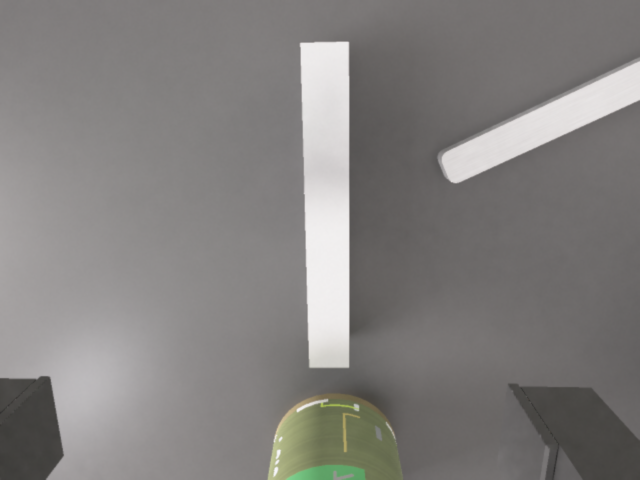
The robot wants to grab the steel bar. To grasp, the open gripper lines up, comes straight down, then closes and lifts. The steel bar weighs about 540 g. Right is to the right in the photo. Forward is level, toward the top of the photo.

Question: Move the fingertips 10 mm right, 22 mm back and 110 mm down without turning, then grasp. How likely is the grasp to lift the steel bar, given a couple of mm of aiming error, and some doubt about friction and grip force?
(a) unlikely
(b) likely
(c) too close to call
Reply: c

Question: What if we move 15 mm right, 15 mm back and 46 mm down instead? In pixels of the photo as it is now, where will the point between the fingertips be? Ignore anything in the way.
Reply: [344, 364]

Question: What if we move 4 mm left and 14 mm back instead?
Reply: [260, 479]

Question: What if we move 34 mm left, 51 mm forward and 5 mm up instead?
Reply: [54, 157]

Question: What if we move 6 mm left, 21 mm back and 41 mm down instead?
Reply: [272, 392]

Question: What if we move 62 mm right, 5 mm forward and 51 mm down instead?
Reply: [509, 296]

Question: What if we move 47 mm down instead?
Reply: [295, 316]

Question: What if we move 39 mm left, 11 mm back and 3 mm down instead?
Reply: [95, 452]
